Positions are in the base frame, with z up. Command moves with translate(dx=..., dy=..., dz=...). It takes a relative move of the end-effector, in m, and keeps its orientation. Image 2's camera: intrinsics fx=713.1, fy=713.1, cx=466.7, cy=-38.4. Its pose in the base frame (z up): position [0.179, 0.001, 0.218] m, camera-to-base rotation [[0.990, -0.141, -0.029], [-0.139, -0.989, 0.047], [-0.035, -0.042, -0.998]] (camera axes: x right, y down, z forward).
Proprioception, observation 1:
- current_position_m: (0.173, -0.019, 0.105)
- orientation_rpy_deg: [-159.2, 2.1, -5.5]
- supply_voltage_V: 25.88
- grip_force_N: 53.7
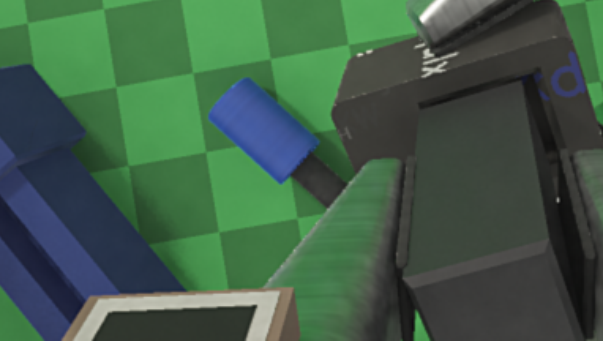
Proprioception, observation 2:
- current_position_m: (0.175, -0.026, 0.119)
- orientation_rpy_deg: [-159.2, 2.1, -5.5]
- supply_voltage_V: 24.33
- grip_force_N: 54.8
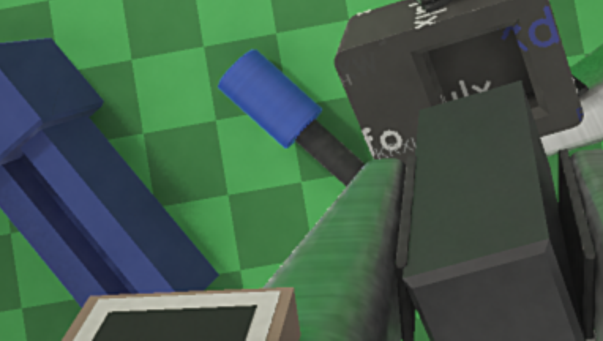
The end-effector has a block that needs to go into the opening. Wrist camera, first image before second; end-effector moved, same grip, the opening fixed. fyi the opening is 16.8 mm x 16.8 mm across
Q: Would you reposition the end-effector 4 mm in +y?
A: translate(dx=0.000, dy=0.004, dz=0.000)
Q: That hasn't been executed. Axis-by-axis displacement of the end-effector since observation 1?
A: (0.002, -0.007, 0.014)
